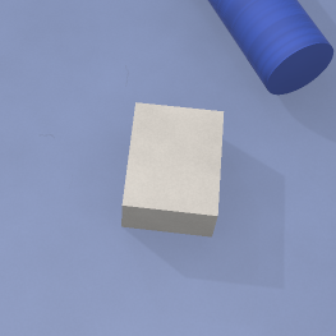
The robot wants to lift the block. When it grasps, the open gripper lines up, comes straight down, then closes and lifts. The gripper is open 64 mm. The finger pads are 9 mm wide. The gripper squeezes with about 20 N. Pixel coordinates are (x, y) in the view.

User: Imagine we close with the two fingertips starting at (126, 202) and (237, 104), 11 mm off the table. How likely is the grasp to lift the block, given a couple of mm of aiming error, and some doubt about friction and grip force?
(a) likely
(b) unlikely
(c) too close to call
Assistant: b
